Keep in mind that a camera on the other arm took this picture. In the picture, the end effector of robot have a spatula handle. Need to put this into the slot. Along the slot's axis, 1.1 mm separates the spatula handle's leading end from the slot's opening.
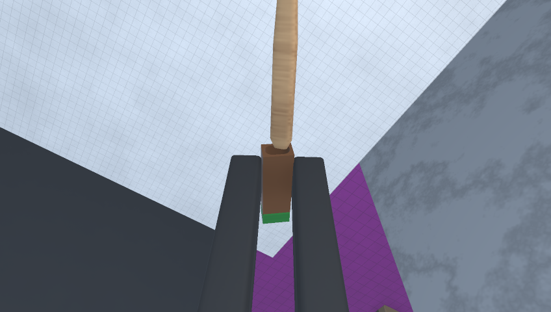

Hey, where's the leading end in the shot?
(280, 147)
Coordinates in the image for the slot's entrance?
(277, 149)
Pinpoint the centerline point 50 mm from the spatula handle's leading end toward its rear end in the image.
(286, 23)
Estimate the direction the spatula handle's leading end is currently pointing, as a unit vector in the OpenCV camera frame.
[-0.03, 0.91, 0.40]
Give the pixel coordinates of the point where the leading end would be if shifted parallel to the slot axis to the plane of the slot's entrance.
(280, 149)
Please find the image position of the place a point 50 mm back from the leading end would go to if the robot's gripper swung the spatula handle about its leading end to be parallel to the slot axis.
(285, 30)
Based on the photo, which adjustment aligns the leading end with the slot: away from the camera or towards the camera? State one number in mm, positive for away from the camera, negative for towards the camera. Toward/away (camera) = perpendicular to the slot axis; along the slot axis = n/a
-0.3
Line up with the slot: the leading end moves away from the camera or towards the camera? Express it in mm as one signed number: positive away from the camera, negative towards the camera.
-0.3
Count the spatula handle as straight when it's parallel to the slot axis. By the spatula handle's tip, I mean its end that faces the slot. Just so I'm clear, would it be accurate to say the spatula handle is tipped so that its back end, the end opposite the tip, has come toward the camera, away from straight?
No
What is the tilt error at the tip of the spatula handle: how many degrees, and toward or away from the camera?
15° toward the camera
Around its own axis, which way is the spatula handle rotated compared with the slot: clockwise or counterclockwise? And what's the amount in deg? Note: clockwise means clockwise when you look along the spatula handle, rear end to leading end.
Clockwise, 27 degrees
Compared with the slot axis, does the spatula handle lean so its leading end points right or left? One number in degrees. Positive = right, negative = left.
0
